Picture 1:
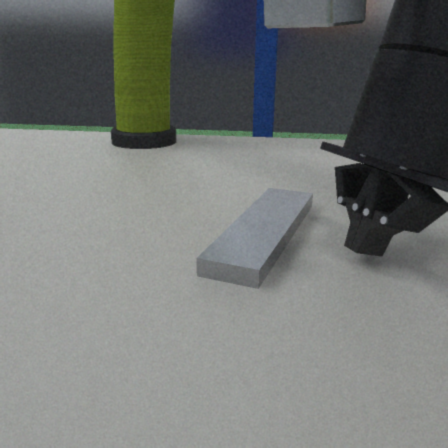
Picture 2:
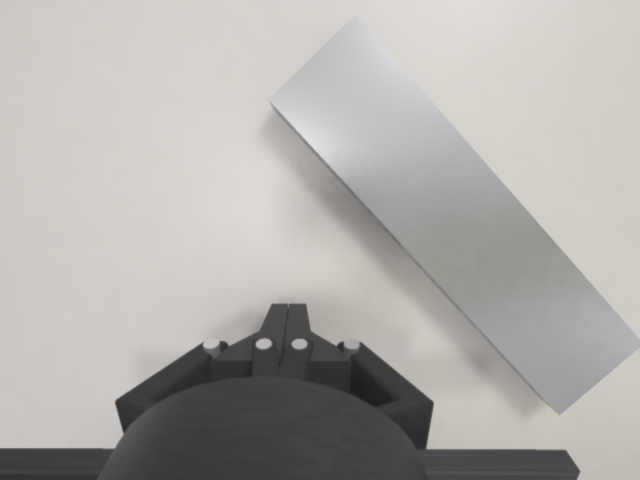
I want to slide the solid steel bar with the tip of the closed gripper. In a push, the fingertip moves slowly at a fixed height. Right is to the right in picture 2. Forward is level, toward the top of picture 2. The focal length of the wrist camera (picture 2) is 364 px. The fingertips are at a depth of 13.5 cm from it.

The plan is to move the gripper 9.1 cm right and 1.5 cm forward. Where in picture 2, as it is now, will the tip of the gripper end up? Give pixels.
[537, 291]

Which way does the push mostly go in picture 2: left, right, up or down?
right

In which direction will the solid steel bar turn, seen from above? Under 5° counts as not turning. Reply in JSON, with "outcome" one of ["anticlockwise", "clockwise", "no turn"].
{"outcome": "anticlockwise"}

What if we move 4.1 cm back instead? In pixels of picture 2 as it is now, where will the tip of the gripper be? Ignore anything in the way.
[290, 434]

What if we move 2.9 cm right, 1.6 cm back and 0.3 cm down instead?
[365, 369]

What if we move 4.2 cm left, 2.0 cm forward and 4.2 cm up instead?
[106, 311]
